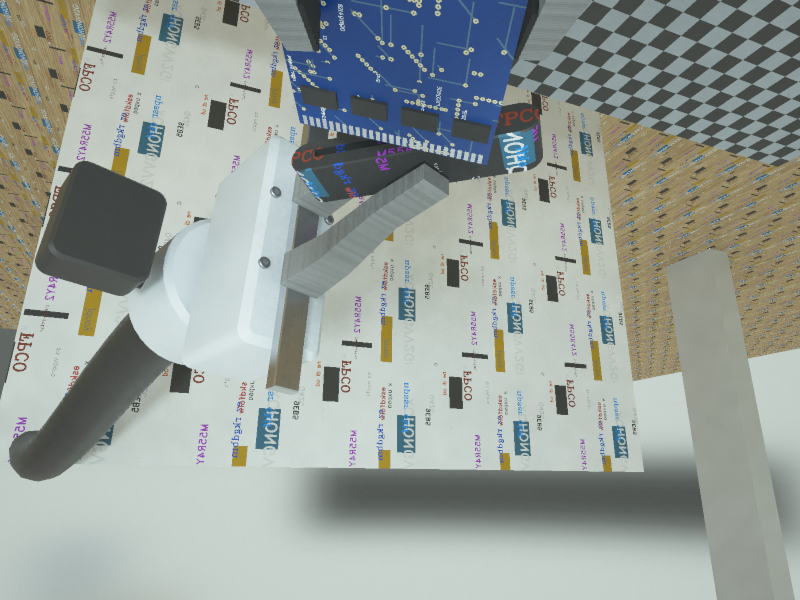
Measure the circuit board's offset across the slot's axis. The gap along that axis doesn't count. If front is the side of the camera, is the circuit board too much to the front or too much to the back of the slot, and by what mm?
Too much to the front, 11.6 mm.
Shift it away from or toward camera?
Away
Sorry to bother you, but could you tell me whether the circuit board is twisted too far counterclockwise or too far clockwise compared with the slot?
Clockwise
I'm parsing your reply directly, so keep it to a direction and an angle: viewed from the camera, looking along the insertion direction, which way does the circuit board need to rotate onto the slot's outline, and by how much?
counterclockwise 14°
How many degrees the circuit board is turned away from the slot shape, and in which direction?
14° clockwise
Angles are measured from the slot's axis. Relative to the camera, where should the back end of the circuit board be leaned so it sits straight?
Away from the camera
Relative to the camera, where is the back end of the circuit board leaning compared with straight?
Toward the camera
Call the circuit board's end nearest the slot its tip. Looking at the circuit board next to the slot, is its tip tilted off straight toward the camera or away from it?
Its tip is tilted off away from the camera.
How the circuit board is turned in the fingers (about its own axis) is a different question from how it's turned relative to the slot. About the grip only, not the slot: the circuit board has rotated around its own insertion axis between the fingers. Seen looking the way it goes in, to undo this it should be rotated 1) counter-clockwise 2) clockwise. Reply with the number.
1
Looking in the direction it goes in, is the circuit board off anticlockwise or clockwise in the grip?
clockwise
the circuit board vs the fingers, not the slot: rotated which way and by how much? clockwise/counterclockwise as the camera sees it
clockwise, 13°
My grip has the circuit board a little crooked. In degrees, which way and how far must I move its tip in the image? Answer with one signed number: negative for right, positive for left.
-16°
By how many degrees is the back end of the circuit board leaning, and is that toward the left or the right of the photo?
16°, toward the right.
